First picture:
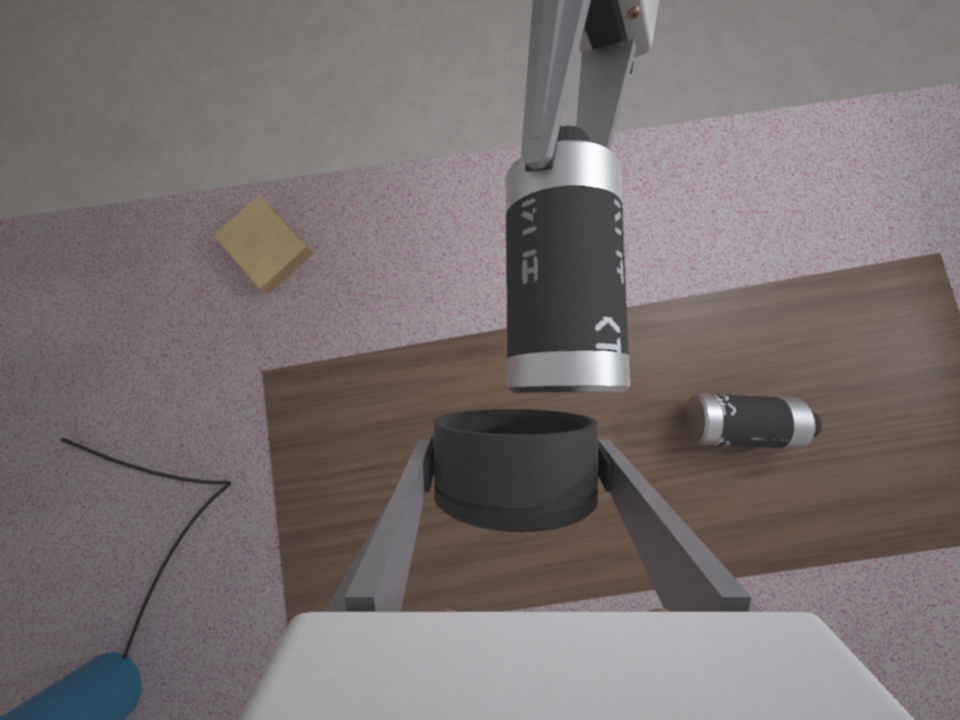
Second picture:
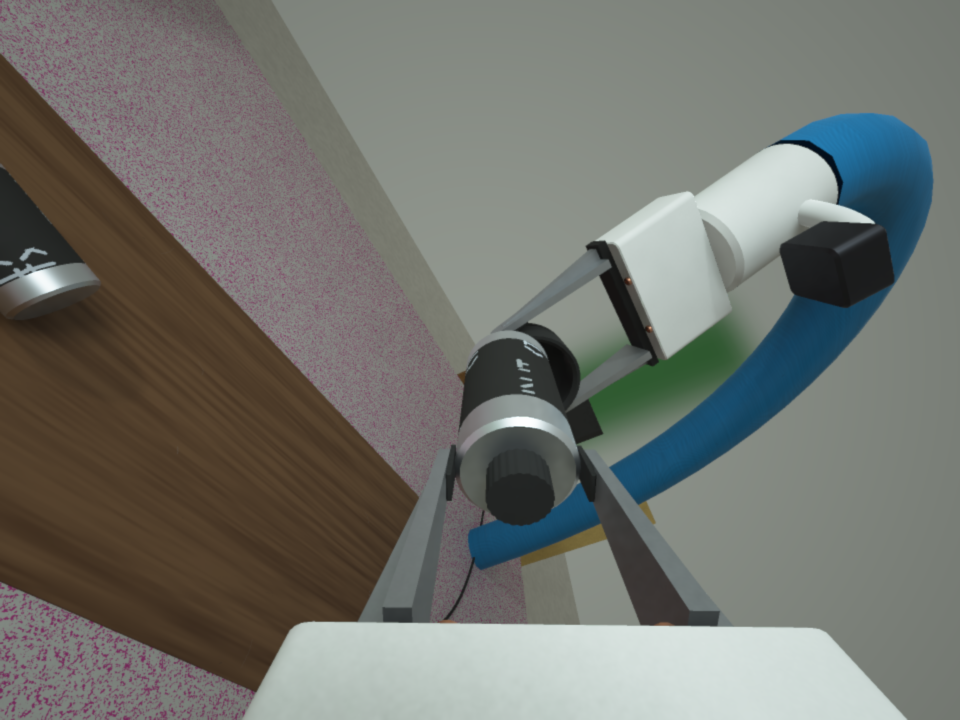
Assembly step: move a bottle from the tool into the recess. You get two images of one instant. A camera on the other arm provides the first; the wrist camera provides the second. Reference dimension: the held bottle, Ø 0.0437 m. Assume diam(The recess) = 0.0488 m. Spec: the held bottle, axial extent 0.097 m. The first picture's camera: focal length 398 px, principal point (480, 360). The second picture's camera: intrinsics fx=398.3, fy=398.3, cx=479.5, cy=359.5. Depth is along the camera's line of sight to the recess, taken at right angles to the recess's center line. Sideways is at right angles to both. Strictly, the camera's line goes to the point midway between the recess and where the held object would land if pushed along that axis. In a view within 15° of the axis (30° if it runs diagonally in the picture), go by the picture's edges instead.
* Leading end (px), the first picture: (566, 392)
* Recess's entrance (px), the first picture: (514, 419)
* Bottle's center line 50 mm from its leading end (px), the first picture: (563, 260)
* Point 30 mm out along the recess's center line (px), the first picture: (513, 334)
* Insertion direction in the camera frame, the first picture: [0.01, 1.00, 0.01]
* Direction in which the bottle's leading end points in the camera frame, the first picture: [0.00, 1.00, -0.10]
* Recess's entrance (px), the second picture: (532, 383)
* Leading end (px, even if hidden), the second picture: (507, 367)
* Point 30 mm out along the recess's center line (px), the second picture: (543, 407)
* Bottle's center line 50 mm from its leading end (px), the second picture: (512, 418)
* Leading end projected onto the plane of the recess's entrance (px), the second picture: (505, 361)
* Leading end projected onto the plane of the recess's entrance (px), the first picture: (567, 416)
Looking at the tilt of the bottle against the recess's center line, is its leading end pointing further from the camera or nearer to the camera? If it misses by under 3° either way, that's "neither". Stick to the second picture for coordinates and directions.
neither
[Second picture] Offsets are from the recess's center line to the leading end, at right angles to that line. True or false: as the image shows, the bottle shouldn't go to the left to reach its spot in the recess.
True
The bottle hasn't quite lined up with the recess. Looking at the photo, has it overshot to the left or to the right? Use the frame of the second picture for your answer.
It has overshot to the left.
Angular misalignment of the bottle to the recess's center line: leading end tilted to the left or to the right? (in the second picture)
Right
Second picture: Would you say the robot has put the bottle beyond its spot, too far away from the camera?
No
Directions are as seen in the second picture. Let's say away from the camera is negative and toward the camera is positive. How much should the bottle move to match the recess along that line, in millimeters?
-19 mm
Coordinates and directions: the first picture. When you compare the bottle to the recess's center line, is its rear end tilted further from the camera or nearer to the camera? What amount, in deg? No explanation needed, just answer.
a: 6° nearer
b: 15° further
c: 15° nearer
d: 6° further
d
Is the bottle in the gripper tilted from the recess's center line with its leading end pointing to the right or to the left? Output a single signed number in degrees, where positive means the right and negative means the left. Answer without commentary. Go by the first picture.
1
